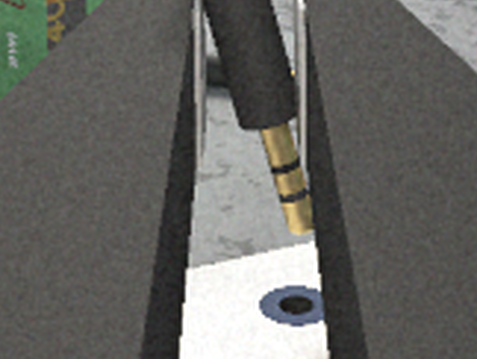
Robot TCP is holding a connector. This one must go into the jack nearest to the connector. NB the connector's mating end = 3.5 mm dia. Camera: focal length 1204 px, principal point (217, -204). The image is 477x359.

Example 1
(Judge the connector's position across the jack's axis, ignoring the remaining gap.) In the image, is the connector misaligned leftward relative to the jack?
No
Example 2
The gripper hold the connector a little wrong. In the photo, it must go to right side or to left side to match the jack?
Left side
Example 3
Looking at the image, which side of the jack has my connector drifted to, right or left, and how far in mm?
Right, 1 mm
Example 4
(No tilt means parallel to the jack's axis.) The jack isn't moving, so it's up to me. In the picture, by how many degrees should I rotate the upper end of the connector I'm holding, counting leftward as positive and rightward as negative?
-15.3°
